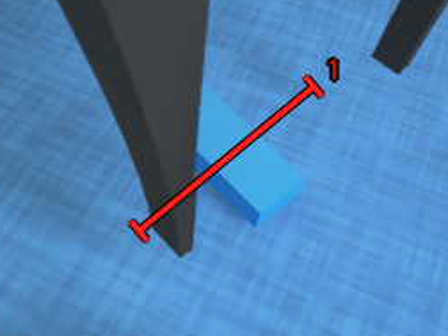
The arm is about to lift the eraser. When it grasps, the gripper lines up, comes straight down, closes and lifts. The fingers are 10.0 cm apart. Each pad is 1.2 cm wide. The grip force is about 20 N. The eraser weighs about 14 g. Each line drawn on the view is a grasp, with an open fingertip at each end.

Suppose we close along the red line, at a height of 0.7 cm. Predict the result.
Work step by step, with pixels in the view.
Open fingertips: (139, 230) and (313, 86)
Way in: clear.
The fingers overlap it by 0.5 cm from their tips.
Width at the pads: 2.3 cm
Once gripped, the pads press on it head-on.
Weight: about 14 g
Center of mass: (228, 153), 0.1 cm horizontally from the middle of where it's gripped
The pads can hold that.
Answer: It's held firmly, and lifts cleanly.
